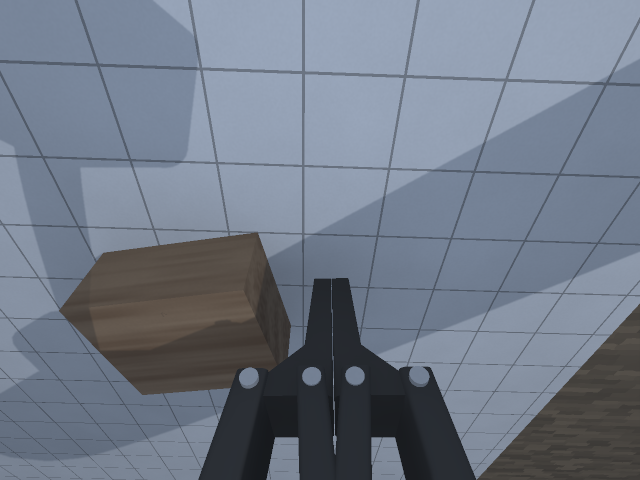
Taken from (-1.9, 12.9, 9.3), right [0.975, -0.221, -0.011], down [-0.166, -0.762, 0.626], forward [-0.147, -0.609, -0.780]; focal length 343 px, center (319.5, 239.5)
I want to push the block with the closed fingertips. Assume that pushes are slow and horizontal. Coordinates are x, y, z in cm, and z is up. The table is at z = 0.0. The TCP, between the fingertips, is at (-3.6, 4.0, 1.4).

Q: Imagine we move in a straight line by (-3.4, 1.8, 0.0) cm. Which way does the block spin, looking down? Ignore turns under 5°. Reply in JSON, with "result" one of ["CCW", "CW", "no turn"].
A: {"result": "CCW"}

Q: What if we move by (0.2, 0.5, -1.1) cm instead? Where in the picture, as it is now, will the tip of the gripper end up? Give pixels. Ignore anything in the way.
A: (333, 269)

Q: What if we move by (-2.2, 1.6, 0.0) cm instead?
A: (256, 279)
